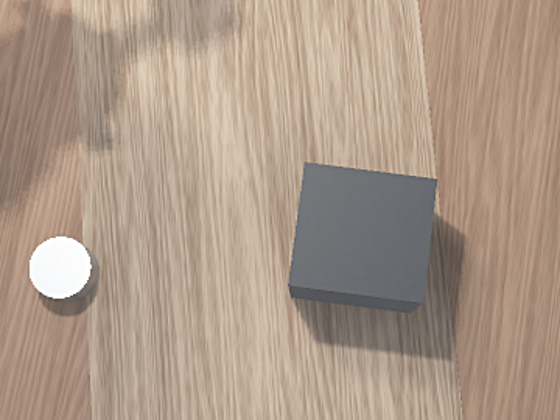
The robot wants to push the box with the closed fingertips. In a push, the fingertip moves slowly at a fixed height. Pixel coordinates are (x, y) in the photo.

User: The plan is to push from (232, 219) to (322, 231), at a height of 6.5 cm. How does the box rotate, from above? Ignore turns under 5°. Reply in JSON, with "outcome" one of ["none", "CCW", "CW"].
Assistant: {"outcome": "none"}
